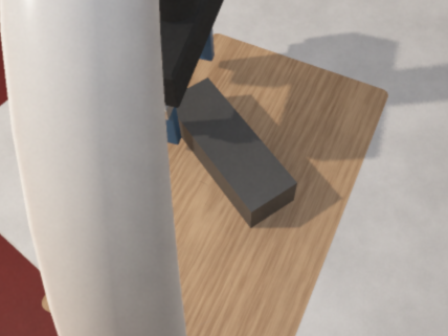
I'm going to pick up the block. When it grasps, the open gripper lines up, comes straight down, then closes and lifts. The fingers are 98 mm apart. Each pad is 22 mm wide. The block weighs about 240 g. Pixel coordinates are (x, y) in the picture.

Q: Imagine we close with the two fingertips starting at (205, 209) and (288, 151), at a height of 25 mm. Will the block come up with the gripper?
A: Yes
